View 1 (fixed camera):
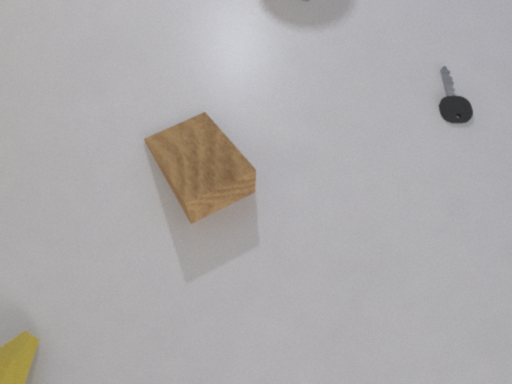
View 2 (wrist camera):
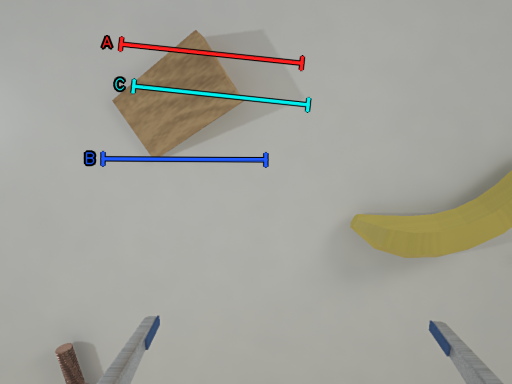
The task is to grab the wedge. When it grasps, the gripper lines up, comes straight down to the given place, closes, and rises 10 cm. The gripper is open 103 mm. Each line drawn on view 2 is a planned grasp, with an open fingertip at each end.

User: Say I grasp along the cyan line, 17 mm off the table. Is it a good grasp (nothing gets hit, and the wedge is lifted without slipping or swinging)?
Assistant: No
